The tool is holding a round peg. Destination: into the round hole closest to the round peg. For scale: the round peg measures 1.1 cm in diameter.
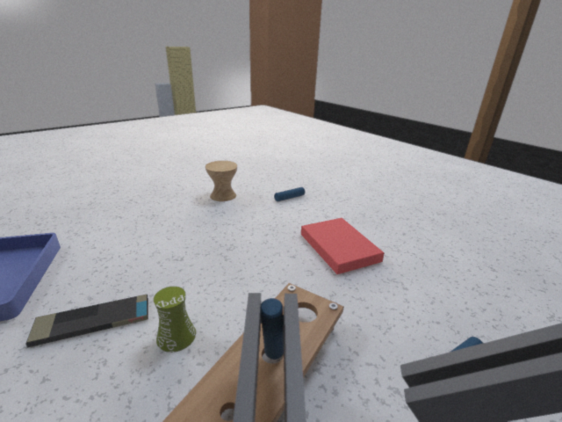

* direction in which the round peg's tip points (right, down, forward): [0.03, 0.78, 0.62]
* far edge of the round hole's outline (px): (272, 344)
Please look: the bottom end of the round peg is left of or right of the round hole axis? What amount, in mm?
right, 1.1 mm
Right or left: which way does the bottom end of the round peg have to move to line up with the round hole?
left
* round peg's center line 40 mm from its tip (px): (271, 306)
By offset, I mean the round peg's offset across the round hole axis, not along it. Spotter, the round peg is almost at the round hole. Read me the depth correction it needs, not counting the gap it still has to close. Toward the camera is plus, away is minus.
-1.0 mm
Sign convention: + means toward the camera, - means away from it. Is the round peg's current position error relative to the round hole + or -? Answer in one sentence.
The error is +.
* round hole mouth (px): (272, 353)
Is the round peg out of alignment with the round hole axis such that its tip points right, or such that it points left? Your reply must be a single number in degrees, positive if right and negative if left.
3.1
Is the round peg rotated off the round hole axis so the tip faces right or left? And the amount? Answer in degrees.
right, 3.1°
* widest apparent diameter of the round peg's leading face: 17 px
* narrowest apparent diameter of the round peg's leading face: 16 px
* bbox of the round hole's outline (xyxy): [261, 344, 283, 363]
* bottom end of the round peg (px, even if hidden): (274, 350)
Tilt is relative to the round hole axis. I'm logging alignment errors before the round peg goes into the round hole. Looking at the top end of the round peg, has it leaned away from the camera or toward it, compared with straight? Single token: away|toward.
toward
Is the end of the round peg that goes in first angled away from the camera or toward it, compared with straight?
away
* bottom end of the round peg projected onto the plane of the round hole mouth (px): (274, 355)
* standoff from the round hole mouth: 4.0 mm
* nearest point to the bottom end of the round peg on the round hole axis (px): (272, 348)
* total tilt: 11.0°
